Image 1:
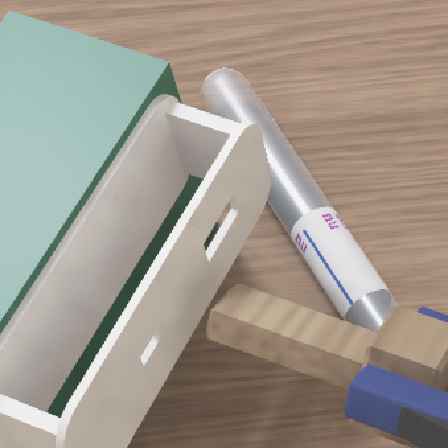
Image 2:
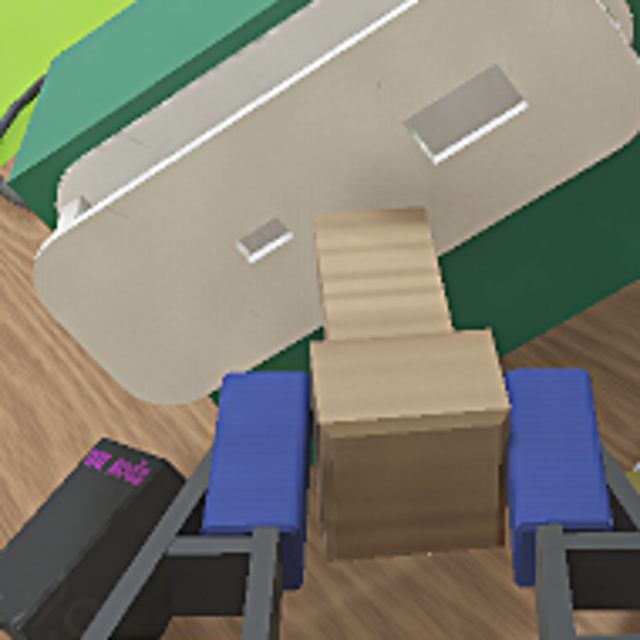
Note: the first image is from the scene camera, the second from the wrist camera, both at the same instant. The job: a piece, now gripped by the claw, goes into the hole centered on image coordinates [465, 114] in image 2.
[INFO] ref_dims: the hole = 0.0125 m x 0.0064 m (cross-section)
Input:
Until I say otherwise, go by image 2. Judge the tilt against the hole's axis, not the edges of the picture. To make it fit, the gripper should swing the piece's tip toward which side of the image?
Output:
Right
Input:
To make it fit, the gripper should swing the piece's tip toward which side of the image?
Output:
Right
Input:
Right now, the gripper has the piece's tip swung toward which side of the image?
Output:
Left
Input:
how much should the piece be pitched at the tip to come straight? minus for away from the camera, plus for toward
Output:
-3°
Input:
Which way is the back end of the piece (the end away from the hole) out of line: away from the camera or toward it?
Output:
Away from the camera
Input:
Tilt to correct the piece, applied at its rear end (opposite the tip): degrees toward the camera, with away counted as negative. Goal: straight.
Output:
3°
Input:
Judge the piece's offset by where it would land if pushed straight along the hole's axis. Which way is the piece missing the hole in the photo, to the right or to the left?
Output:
It's missing it to the left.
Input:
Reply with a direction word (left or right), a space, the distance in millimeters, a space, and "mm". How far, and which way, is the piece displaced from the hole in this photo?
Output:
left 11 mm
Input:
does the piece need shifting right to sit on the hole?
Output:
yes
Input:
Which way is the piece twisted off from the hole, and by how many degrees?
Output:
Clockwise, 35°
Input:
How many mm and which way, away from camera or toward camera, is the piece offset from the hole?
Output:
10 mm away from the camera.
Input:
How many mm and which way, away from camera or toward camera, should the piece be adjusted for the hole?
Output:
10 mm toward the camera.
